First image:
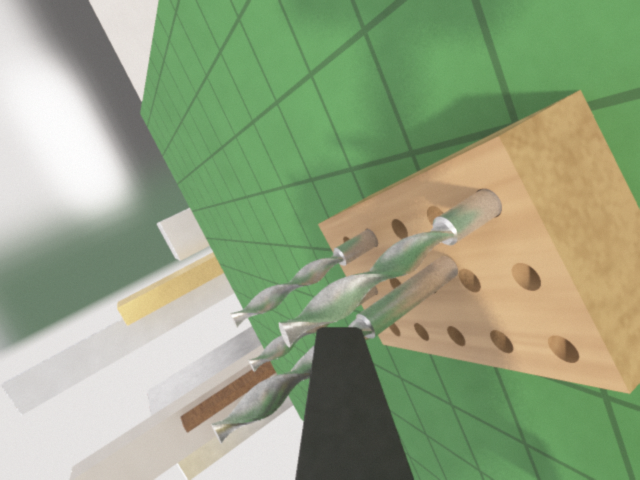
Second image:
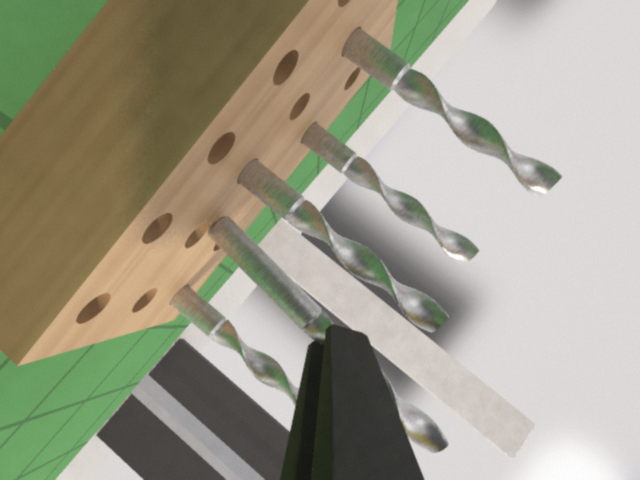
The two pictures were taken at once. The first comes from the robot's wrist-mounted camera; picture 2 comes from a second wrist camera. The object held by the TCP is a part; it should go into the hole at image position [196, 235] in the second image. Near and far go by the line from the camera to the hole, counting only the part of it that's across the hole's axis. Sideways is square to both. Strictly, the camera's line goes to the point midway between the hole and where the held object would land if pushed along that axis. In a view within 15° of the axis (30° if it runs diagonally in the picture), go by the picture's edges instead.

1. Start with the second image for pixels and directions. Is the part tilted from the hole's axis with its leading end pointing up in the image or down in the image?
Up

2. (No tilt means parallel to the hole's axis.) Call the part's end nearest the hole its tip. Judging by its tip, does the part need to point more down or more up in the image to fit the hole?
down

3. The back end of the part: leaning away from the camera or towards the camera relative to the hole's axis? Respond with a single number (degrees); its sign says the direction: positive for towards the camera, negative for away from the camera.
-1.7

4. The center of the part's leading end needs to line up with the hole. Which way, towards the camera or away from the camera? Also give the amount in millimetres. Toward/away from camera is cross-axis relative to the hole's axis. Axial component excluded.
Towards, 4.6 mm

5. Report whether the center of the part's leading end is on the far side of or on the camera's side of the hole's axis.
Far side
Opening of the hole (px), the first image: (469, 280)
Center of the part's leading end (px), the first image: (449, 265)
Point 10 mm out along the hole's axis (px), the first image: (444, 298)
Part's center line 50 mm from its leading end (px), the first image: (312, 364)
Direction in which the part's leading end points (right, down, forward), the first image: [0.78, -0.43, 0.46]
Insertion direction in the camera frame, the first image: [0.81, -0.46, 0.37]
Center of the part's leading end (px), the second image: (217, 224)
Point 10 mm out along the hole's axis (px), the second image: (228, 262)
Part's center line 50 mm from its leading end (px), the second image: (360, 368)
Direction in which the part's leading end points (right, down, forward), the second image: [-0.71, -0.70, 0.09]
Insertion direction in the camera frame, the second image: [-0.78, -0.62, 0.11]
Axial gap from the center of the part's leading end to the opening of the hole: 0.4 mm
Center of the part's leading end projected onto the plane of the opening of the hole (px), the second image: (215, 223)
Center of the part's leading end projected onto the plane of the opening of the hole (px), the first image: (450, 265)

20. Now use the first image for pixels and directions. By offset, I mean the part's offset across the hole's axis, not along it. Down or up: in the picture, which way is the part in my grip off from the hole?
up

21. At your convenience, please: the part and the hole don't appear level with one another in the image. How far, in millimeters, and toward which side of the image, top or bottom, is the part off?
Toward the top, 6.5 mm

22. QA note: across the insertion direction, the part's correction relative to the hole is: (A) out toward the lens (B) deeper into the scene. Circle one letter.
A
